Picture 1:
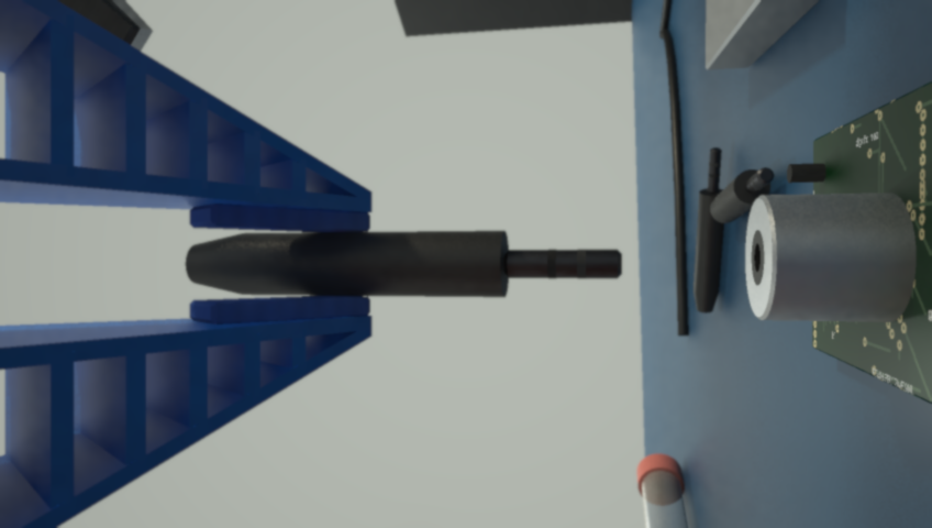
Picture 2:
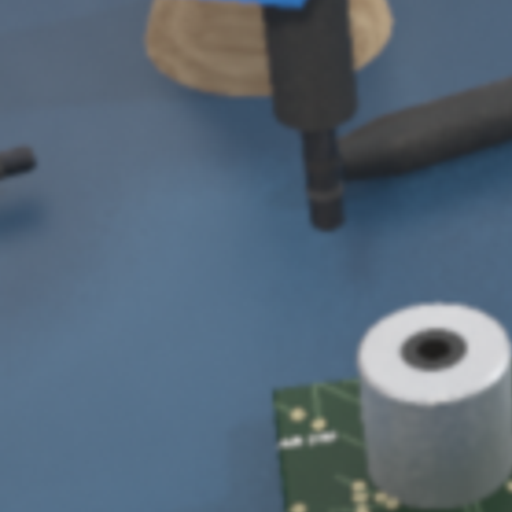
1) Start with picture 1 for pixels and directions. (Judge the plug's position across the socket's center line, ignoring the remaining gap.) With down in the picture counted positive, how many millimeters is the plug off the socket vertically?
0.8 mm
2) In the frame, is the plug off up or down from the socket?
down
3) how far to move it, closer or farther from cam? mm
farther, 9.5 mm
